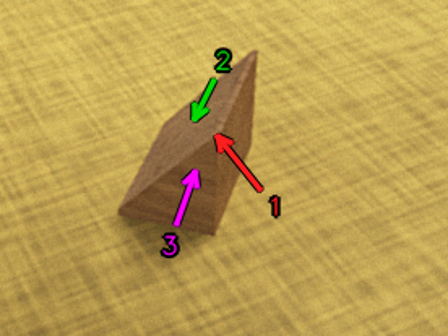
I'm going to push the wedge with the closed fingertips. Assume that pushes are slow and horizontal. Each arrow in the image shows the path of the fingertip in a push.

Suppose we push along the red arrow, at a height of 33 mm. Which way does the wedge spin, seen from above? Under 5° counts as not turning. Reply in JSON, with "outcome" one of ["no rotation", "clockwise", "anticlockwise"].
{"outcome": "clockwise"}
